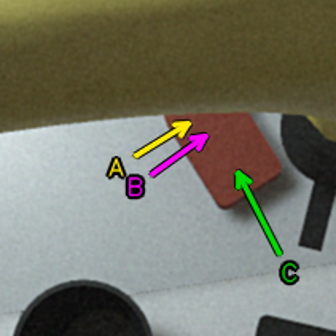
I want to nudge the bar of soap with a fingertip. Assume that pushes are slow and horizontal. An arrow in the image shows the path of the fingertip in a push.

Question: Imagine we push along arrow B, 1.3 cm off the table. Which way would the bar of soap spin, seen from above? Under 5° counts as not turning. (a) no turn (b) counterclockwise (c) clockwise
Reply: c
